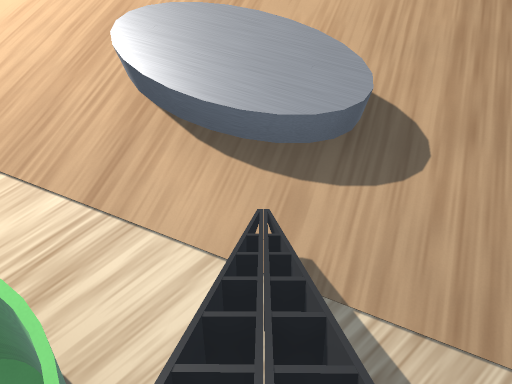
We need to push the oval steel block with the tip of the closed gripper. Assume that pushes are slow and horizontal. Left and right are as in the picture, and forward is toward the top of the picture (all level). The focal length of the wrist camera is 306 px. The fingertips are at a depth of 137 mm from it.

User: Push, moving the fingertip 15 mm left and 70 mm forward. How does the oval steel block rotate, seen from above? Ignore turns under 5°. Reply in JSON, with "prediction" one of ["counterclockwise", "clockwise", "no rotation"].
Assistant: {"prediction": "no rotation"}

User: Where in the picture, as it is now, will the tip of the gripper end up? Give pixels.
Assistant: (234, 95)

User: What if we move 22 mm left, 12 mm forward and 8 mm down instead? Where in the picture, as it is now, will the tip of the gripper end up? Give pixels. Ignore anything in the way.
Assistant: (218, 197)

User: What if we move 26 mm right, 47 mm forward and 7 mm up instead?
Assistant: (315, 118)

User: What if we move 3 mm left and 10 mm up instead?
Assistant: (255, 205)
